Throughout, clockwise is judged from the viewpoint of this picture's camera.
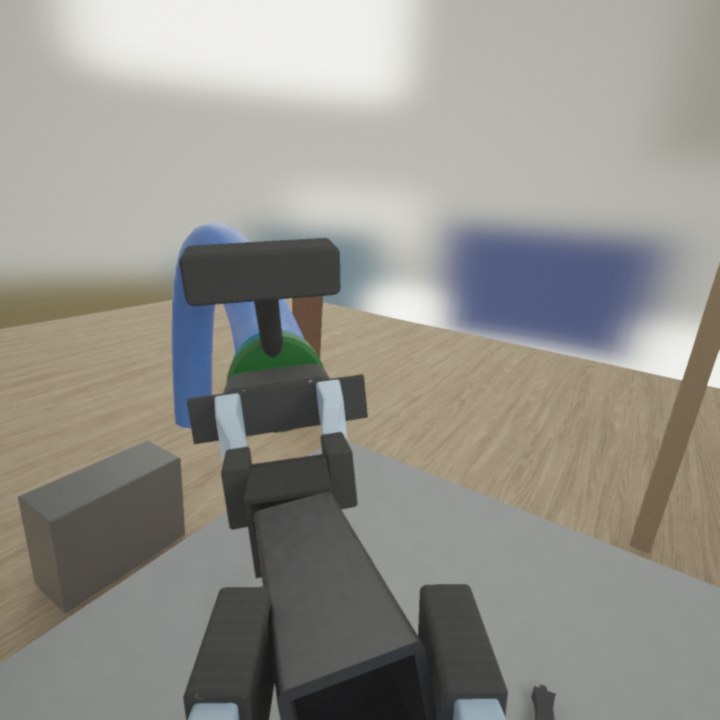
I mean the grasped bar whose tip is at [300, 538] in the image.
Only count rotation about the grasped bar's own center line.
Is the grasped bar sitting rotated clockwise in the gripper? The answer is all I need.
No

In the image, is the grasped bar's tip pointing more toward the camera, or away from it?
Away
